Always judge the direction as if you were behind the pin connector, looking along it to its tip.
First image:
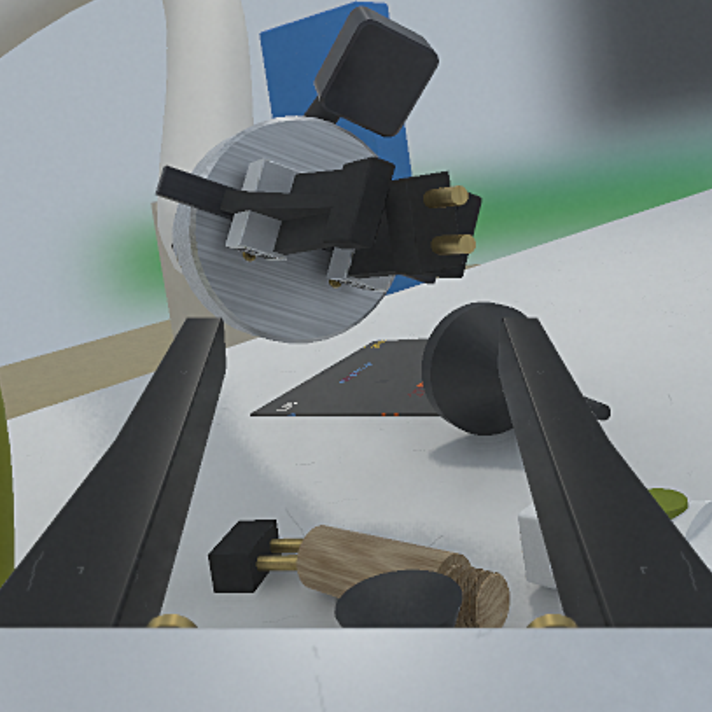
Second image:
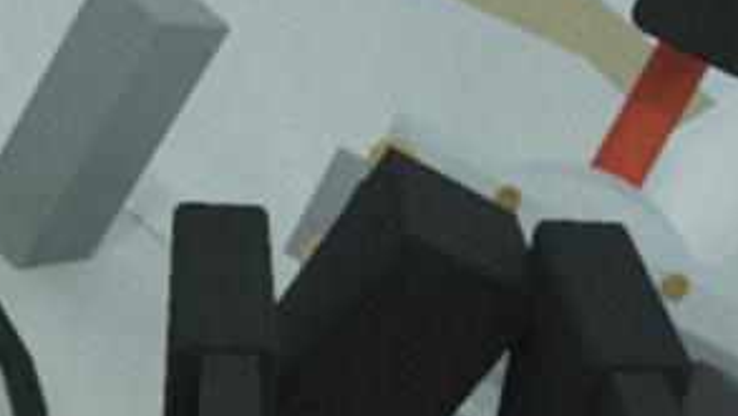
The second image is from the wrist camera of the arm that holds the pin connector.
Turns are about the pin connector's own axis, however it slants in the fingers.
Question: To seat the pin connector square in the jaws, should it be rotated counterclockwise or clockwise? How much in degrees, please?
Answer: Counterclockwise, 27°
